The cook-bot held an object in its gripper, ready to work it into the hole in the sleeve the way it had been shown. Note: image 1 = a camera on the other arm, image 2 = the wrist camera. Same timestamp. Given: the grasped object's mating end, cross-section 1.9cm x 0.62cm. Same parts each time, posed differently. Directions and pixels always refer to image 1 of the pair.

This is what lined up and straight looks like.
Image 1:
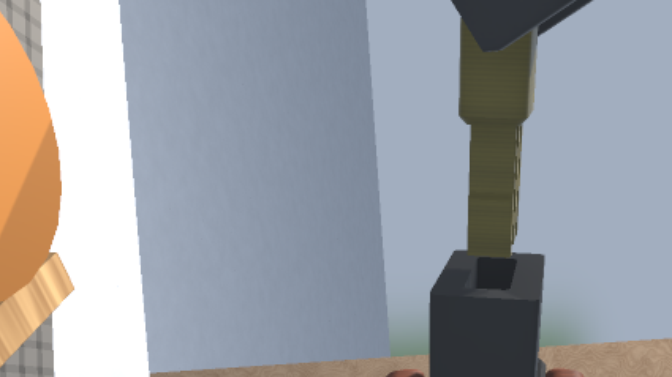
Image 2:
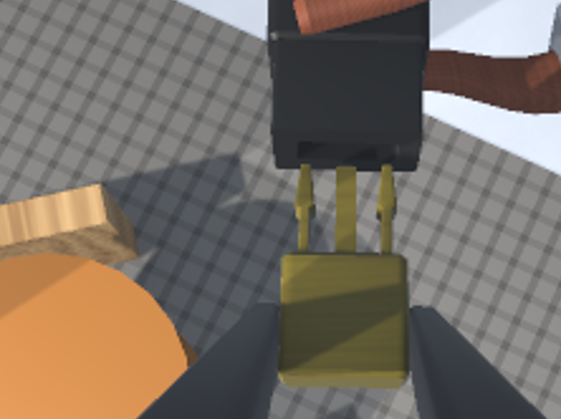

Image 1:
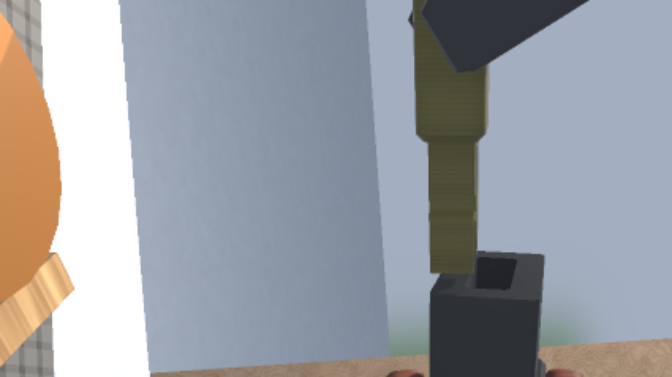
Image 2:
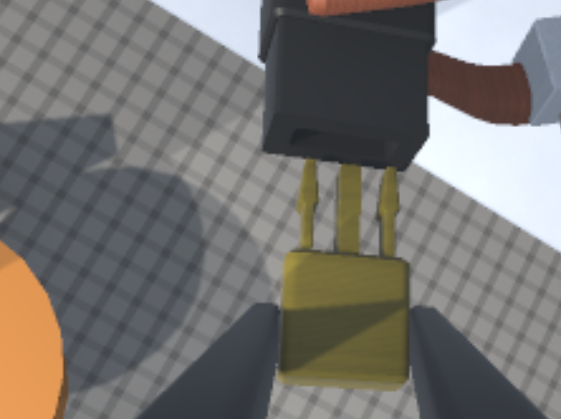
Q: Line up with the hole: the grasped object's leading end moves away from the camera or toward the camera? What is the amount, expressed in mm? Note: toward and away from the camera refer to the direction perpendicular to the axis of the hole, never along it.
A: Away, 1.9 mm
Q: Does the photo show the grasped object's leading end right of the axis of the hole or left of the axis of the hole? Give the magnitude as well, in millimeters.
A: Left, 5.7 mm

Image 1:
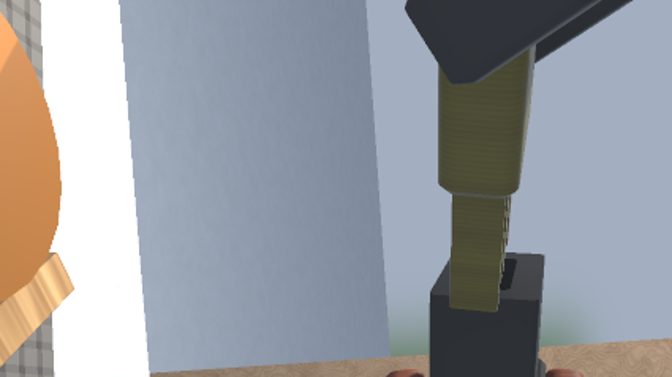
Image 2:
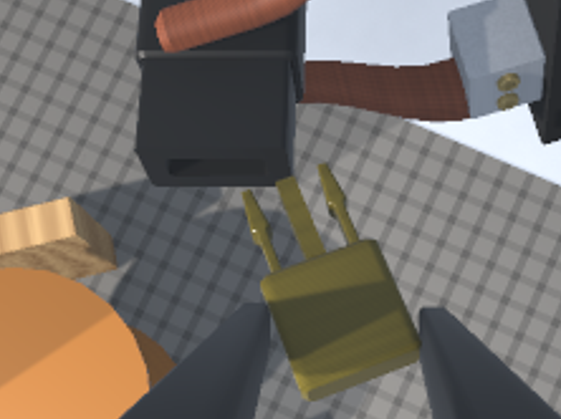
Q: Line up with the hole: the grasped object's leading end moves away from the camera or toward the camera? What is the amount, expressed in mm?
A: Away, 13.2 mm
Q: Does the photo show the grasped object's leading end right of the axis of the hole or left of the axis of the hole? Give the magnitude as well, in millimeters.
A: Left, 1.8 mm

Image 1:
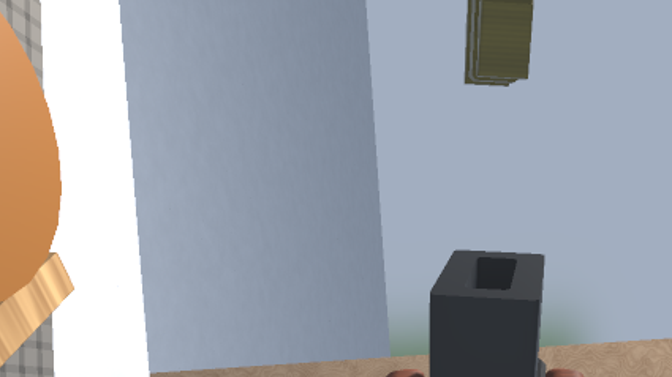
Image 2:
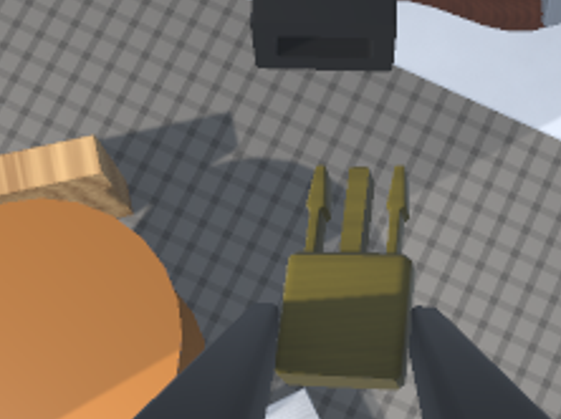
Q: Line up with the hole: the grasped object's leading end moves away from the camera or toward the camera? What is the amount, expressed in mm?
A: Away, 7.8 mm
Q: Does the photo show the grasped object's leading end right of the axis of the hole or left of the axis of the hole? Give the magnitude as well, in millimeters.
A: Left, 0.8 mm

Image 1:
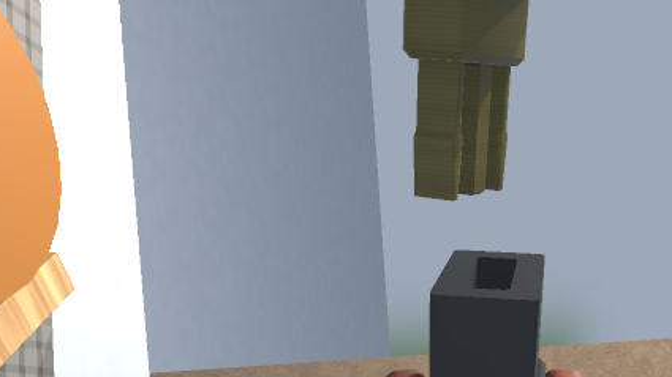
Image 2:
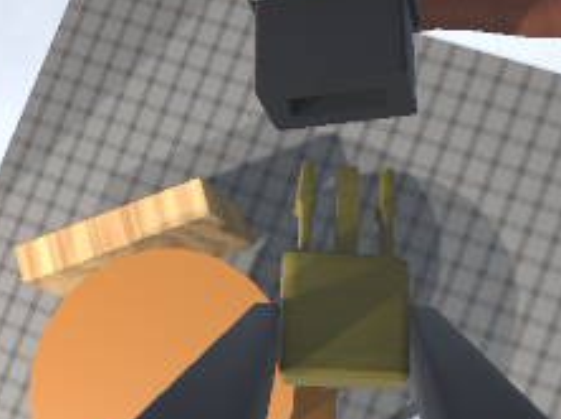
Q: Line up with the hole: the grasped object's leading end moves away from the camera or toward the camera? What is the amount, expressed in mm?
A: Toward, 0.3 mm
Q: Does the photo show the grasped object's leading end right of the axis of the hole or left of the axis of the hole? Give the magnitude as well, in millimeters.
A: Left, 5.2 mm
